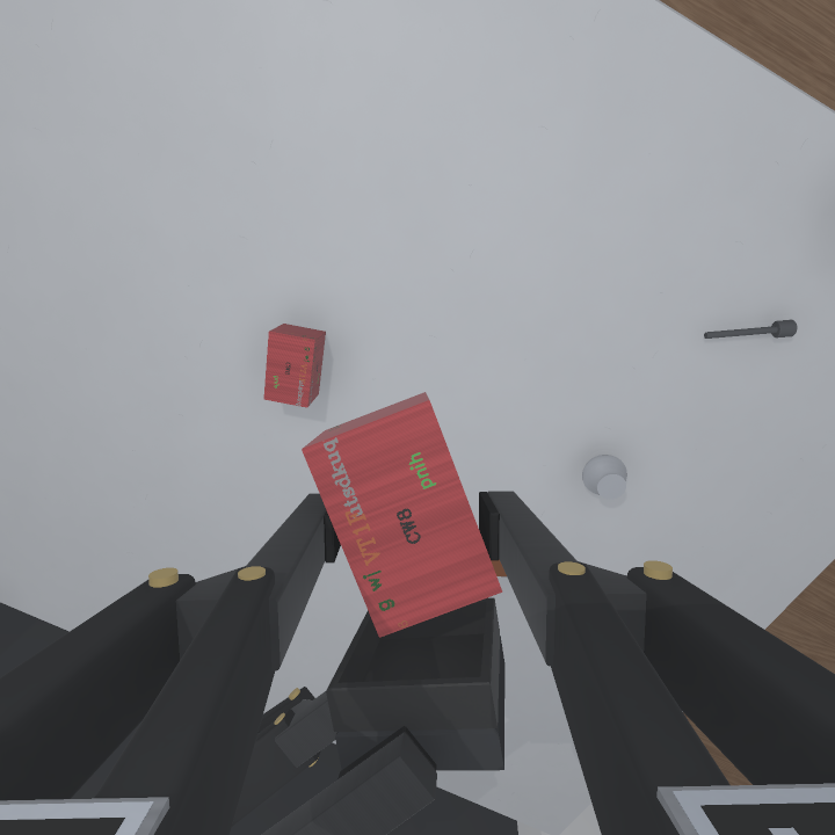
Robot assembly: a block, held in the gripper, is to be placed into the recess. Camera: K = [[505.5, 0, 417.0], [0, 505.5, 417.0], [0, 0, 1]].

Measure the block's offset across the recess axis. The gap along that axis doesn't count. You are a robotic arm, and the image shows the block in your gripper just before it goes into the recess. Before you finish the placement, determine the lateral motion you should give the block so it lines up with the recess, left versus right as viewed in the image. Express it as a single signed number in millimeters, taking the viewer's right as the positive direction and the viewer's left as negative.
-7.5 mm

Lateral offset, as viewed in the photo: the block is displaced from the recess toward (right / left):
Right

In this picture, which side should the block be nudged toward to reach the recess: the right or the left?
It should be nudged toward the left.

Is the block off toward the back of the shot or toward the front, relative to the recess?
Toward the back

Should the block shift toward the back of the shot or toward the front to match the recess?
Toward the front

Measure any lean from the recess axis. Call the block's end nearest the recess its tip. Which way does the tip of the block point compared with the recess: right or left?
Right

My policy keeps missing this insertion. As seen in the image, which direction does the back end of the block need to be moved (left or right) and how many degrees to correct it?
Right, 11 degrees

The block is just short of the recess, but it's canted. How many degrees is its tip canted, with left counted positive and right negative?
-11°

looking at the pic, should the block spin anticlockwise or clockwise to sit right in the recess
clockwise

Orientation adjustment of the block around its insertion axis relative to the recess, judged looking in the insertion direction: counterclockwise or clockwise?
clockwise

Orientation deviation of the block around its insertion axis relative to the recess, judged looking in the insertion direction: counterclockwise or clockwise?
counterclockwise
